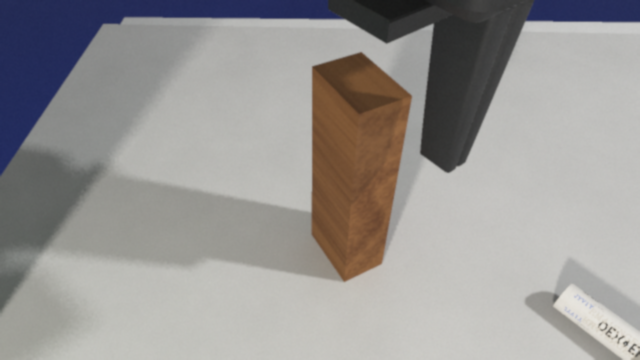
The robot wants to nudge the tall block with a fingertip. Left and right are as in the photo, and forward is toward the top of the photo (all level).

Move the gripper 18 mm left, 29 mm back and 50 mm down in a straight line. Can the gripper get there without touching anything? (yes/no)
yes
